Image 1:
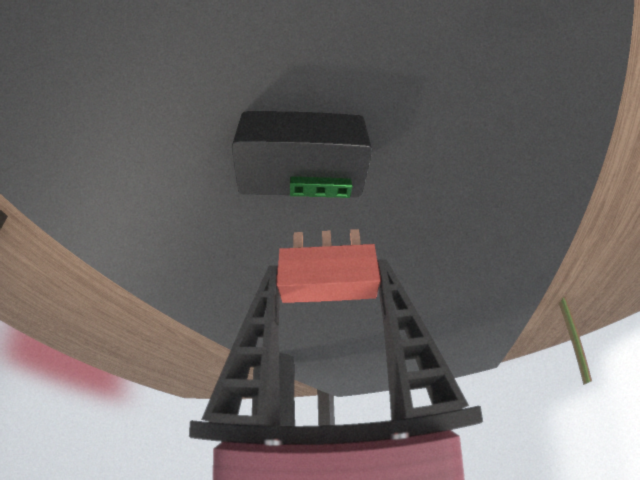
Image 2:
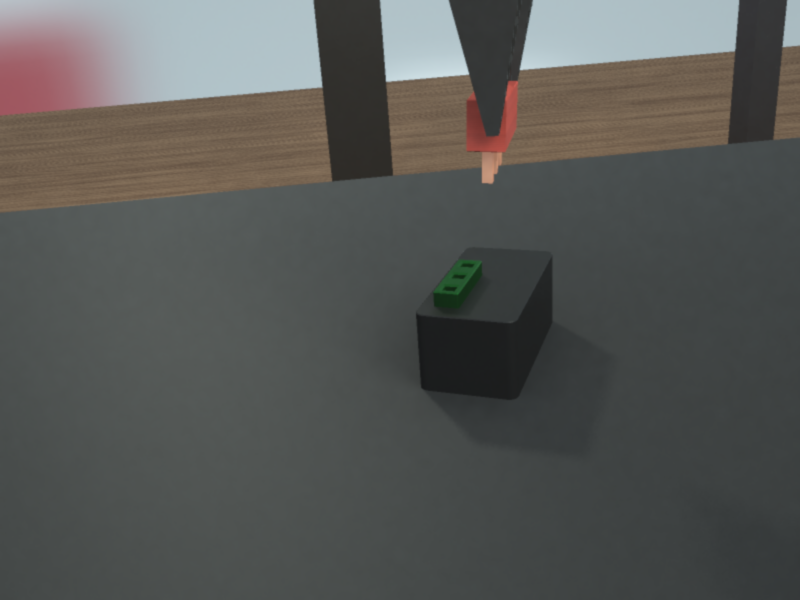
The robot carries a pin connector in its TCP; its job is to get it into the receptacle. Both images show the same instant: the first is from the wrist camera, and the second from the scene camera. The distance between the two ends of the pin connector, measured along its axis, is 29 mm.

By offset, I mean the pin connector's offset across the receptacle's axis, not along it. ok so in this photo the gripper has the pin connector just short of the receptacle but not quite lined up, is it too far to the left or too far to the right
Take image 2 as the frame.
too far to the right
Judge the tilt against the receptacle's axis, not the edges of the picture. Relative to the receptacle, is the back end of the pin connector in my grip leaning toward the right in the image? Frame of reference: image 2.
Yes
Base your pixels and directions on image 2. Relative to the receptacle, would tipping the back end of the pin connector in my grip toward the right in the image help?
No
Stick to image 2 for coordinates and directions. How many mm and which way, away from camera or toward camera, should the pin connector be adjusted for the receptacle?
4 mm away from the camera.
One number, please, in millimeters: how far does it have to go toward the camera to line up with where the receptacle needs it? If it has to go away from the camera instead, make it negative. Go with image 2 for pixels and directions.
-4 mm
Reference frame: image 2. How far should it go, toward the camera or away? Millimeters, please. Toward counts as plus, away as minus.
-4 mm
